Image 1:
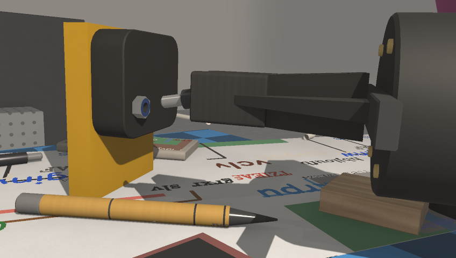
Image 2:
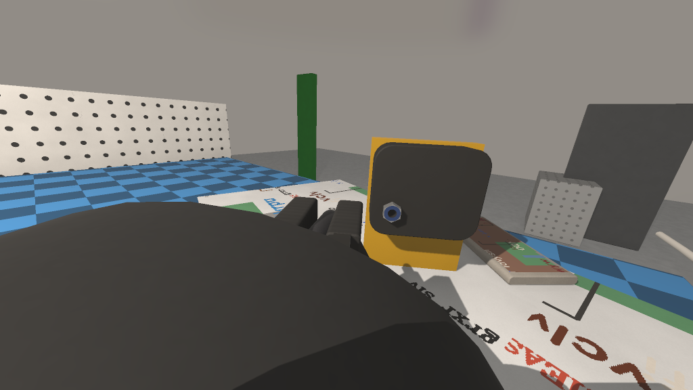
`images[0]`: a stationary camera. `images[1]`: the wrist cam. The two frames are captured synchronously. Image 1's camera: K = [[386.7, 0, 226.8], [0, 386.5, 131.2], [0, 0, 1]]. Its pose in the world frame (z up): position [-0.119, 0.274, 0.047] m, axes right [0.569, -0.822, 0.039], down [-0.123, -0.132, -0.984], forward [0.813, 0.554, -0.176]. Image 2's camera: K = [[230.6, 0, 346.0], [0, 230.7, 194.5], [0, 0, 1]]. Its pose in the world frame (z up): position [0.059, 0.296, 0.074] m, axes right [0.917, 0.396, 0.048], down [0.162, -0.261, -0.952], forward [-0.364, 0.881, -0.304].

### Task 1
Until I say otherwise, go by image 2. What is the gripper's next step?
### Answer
Swing the gripped connector's rear end 10 degrees farther from the camera, pivoting on its tip. Shift the gripped connector 33.7 mm right and 9.3 mm farther from the camera. Then guide it straight in.

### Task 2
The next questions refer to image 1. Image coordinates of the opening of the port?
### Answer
(145, 107)

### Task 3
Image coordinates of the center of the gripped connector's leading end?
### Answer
(162, 102)

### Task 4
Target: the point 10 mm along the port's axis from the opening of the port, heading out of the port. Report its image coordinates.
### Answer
(161, 108)

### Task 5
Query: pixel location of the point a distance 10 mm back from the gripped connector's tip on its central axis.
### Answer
(182, 99)

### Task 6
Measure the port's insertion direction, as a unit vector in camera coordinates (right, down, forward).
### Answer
[-0.96, -0.09, 0.27]

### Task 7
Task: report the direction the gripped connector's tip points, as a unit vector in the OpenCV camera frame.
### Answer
[-0.95, 0.09, 0.30]

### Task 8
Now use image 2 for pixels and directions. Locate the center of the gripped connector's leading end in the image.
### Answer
(333, 214)

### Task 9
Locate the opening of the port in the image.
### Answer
(392, 213)

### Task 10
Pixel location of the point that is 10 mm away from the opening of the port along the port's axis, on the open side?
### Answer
(393, 219)

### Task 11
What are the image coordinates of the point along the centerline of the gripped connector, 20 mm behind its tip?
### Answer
(327, 223)

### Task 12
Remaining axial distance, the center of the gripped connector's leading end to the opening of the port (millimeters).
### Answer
27.1 mm

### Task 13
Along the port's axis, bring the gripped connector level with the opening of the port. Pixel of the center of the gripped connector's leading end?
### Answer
(339, 198)

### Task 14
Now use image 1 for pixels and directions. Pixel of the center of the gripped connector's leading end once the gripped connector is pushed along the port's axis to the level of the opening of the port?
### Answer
(111, 98)
